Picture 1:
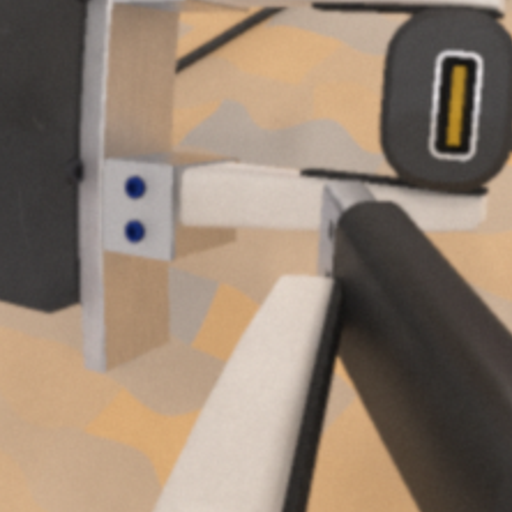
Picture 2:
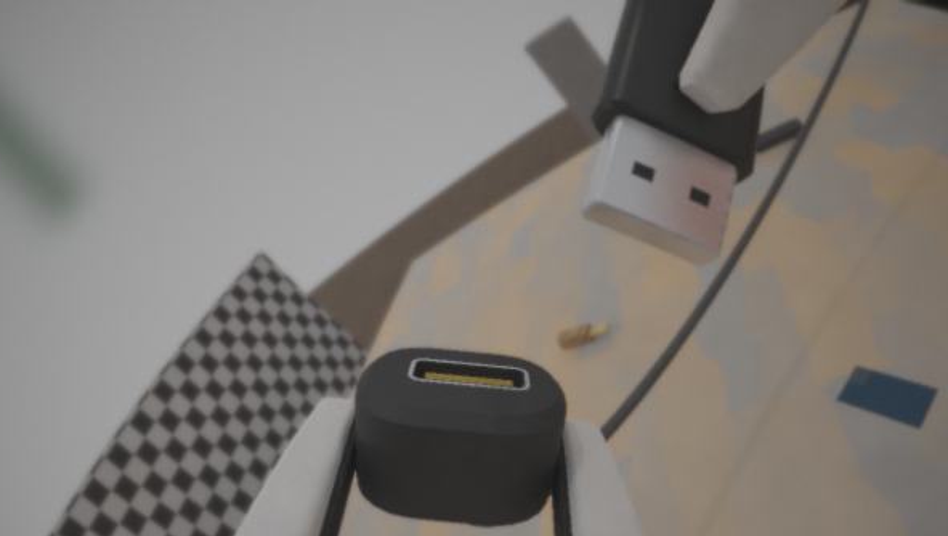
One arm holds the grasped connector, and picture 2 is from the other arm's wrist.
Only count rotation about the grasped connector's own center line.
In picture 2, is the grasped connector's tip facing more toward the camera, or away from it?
toward
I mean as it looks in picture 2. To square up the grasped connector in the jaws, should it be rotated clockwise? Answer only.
yes
